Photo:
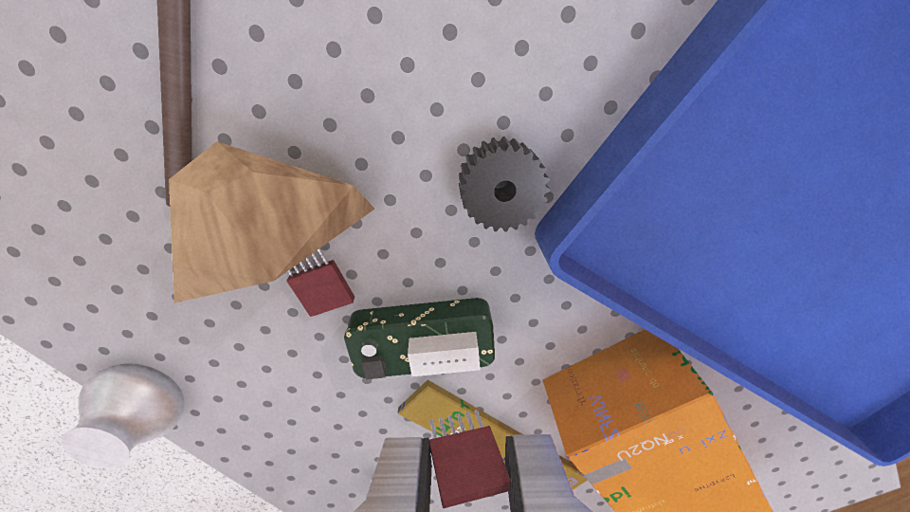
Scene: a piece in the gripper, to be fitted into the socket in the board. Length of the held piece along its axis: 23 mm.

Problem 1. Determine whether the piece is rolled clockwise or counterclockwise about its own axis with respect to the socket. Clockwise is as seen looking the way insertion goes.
clockwise
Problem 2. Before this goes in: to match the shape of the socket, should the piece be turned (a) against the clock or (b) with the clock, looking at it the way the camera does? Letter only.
a
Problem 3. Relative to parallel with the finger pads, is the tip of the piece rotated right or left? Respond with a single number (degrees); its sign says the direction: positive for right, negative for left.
-13
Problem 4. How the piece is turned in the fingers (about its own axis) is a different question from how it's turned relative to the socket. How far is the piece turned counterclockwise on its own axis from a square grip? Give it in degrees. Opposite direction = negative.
0
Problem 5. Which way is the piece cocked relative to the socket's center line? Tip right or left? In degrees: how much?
left, 11°
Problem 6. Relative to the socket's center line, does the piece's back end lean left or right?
right
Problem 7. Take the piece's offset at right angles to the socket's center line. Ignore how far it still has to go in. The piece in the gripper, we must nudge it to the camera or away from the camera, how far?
To the camera, 1 mm.
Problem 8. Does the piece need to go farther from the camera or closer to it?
Closer to the camera, by 1 mm.
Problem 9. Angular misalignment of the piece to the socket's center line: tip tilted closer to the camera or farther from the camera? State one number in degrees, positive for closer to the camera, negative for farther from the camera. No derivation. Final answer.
-1
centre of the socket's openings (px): [444, 362]
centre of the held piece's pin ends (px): [454, 415]
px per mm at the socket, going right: 3.1
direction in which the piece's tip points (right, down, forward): [-0.23, -0.44, 0.87]
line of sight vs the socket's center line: 43°
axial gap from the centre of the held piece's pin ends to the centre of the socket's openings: 20 mm
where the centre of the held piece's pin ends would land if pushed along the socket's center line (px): [451, 364]
